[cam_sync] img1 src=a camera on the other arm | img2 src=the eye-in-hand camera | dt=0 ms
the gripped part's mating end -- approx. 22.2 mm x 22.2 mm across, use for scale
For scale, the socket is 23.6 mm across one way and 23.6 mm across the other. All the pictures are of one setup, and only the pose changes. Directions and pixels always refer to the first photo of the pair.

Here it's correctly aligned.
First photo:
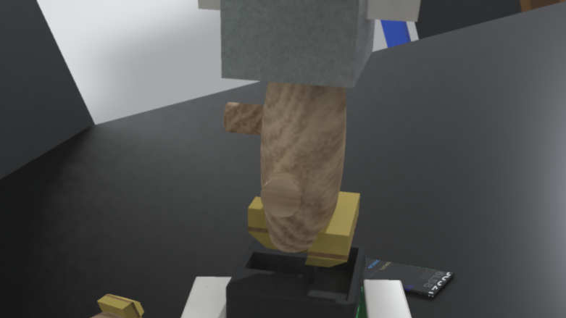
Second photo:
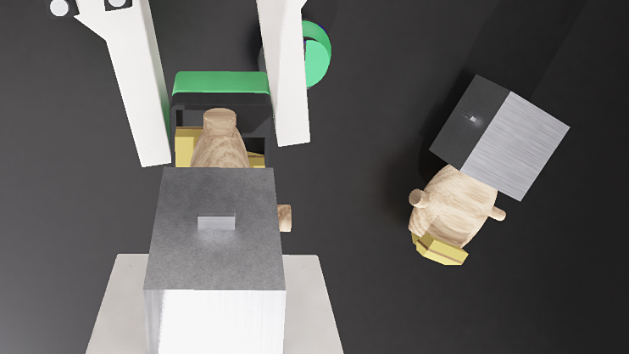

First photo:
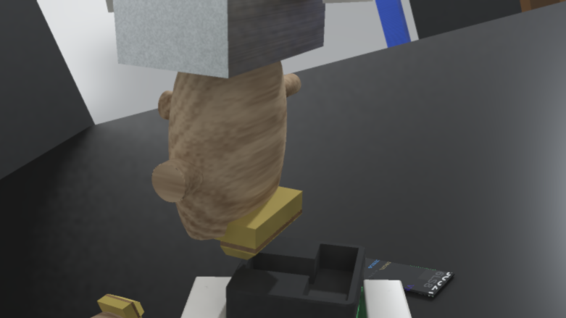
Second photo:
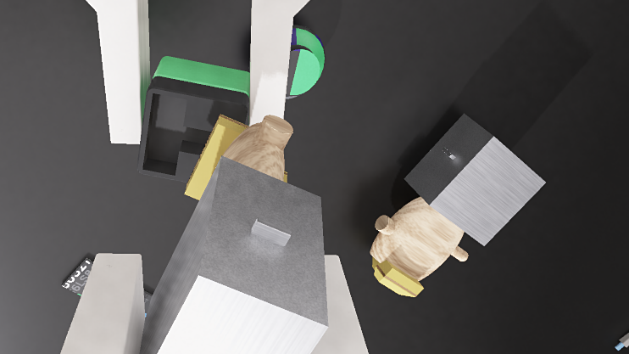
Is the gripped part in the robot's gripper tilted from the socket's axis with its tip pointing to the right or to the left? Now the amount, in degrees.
0°
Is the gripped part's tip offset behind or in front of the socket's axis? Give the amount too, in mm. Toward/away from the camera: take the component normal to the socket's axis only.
Behind, 2.8 mm
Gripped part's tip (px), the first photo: [234, 238]
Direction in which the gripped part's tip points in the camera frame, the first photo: [-0.04, 0.92, 0.38]
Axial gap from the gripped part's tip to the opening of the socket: 5.1 mm

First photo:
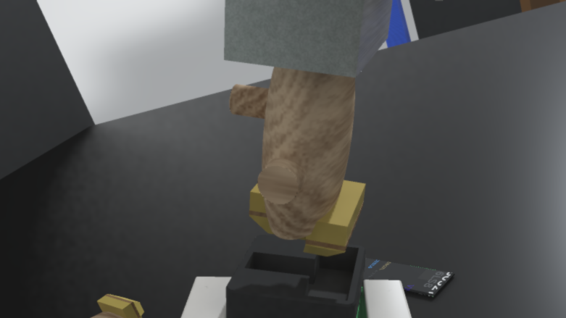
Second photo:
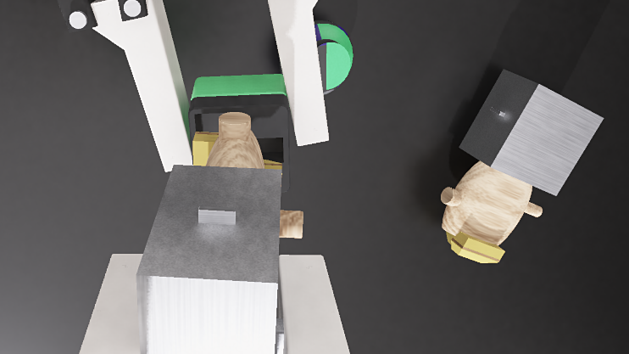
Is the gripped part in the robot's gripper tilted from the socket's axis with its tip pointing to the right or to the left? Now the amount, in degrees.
Left, 2°
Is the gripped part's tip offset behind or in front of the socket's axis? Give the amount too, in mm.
Behind, 0.2 mm
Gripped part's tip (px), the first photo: [302, 234]
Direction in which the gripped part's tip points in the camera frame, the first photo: [-0.08, 0.91, 0.41]
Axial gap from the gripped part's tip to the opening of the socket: 7.5 mm

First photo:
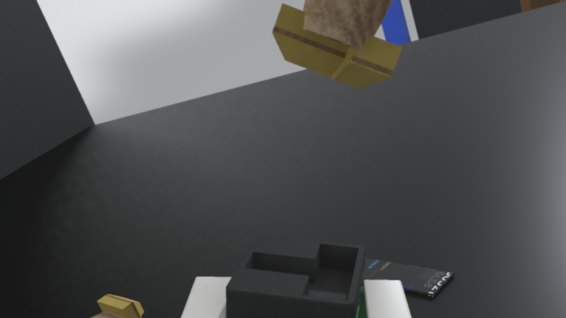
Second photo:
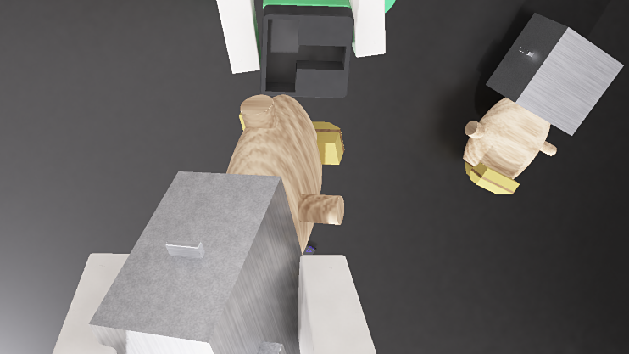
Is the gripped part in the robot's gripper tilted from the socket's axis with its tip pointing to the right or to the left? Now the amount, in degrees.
Left, 18°
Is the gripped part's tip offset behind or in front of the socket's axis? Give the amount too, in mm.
Behind, 0.7 mm
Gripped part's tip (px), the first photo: [319, 73]
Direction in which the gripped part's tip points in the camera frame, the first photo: [-0.35, 0.91, 0.22]
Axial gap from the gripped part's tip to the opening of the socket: 42.6 mm

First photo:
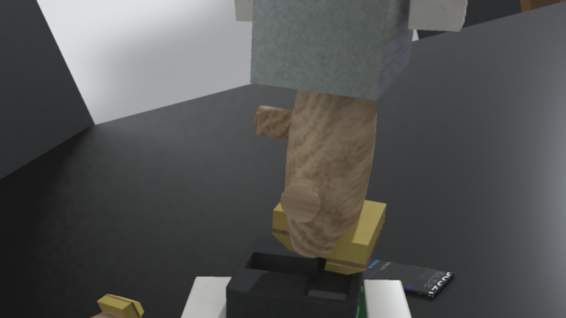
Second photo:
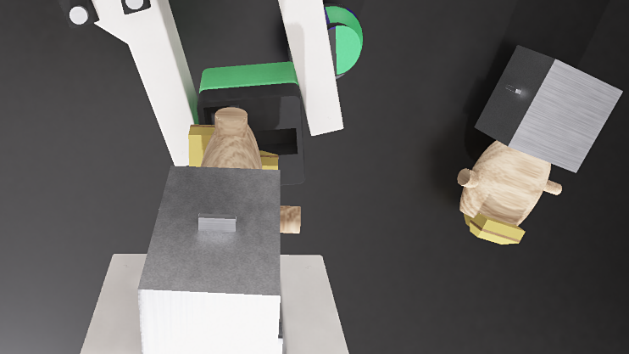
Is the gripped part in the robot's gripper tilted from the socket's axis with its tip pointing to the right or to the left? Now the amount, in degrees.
Left, 2°
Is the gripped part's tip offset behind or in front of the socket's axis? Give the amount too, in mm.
Behind, 1.0 mm
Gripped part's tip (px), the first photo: [323, 253]
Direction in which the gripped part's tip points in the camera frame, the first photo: [-0.07, 0.92, 0.38]
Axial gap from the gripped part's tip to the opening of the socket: 2.9 mm

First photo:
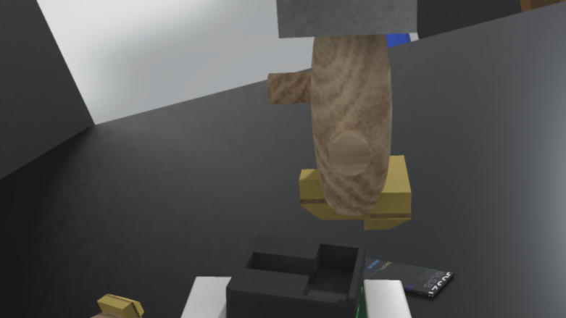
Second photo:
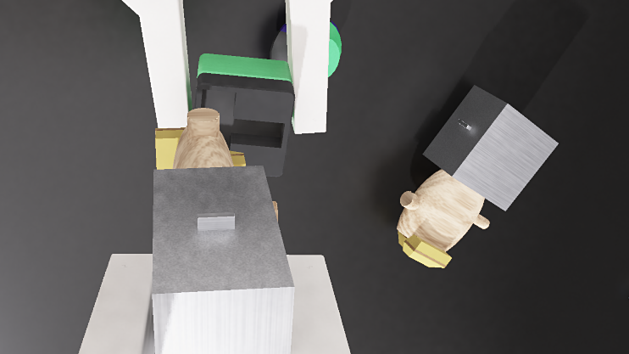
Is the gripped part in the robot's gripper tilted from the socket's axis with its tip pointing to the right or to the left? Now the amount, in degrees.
Right, 5°
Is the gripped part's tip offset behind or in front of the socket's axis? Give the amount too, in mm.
Behind, 1.1 mm
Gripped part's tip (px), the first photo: [354, 215]
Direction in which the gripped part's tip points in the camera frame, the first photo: [0.05, 0.93, 0.37]
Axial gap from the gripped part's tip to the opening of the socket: 12.4 mm
